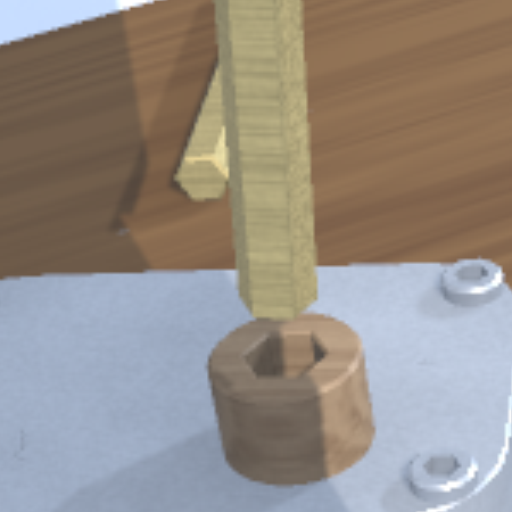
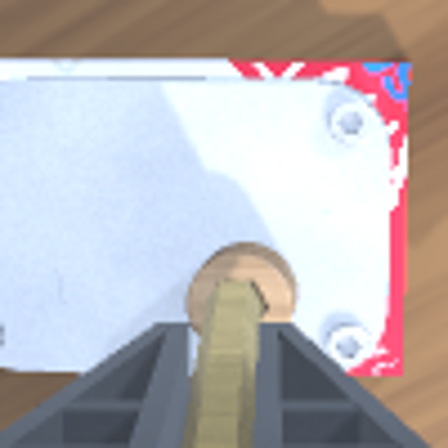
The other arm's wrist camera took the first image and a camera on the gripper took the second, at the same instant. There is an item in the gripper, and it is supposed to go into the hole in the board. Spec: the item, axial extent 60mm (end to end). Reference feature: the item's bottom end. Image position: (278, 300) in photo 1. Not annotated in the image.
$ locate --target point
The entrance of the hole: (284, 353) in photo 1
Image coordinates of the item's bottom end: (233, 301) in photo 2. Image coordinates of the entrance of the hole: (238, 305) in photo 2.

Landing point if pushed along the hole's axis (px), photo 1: (285, 344)
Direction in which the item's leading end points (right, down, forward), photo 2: [0.00, -0.24, 0.97]
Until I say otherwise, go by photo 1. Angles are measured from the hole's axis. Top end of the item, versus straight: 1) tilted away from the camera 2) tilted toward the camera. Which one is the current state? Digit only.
2
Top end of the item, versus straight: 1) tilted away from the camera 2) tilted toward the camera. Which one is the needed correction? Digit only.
1
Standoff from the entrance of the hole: 5 mm
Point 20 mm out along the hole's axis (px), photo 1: (251, 166)
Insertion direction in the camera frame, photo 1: [0.10, 0.79, 0.60]
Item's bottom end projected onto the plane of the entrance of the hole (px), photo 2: (238, 294)
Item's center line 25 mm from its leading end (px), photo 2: (228, 359)
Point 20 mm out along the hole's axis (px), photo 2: (218, 339)
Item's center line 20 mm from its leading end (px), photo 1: (265, 116)
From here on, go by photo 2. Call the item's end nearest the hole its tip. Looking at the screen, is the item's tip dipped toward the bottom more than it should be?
No
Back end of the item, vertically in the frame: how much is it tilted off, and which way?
4°, down
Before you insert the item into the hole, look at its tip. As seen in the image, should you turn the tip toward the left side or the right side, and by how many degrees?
The right side, 6 degrees
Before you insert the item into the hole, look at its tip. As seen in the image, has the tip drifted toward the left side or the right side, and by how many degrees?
The left side, 6 degrees
